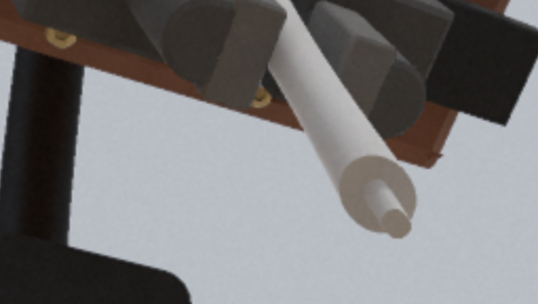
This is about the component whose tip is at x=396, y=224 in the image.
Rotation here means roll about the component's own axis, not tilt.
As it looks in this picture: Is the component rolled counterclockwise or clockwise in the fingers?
Clockwise
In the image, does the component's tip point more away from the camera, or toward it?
Toward
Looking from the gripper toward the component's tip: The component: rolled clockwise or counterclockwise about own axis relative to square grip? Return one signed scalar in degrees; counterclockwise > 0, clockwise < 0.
32
